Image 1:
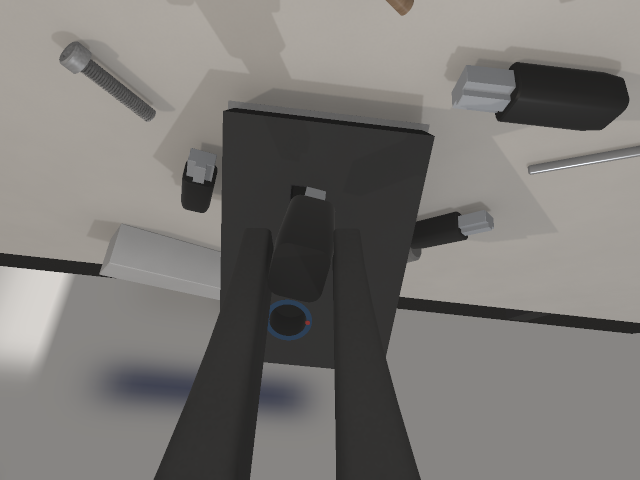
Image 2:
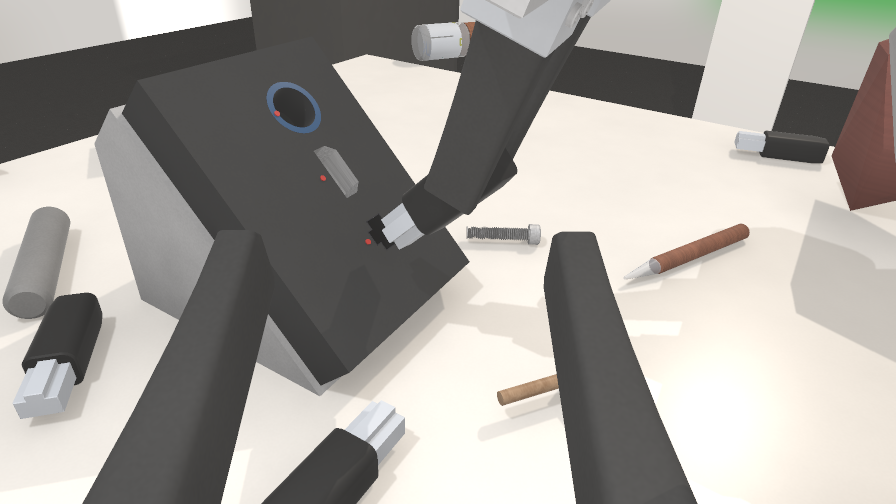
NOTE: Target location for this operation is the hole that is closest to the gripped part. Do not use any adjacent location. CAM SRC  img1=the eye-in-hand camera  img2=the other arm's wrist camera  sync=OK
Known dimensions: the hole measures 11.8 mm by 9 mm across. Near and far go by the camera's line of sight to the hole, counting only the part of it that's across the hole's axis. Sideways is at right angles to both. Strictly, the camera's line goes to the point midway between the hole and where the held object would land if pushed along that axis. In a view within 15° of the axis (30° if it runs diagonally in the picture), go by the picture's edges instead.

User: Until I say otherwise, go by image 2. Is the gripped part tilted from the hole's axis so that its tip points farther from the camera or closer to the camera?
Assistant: closer
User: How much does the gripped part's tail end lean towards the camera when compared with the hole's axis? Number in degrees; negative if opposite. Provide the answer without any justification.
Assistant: -2
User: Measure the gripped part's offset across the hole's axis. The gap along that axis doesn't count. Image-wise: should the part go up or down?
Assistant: Up
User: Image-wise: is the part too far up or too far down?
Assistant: Too far down
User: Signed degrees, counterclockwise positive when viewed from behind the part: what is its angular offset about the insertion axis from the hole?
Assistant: -8
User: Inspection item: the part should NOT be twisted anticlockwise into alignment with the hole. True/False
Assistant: False
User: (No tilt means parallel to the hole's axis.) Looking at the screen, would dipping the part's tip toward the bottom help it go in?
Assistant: No
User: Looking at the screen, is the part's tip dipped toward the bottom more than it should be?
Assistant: Yes
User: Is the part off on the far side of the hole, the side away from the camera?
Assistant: No
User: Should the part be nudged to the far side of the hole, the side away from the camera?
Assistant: Yes
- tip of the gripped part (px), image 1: (312, 204)
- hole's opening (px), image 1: (299, 201)
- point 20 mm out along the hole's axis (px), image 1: (295, 219)
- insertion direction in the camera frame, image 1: [0.01, -0.38, 0.93]
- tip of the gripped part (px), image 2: (396, 232)
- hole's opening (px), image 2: (382, 231)
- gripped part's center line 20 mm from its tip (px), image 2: (433, 204)
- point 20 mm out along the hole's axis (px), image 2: (416, 207)
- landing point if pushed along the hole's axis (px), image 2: (378, 244)
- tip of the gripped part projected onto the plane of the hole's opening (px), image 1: (313, 196)
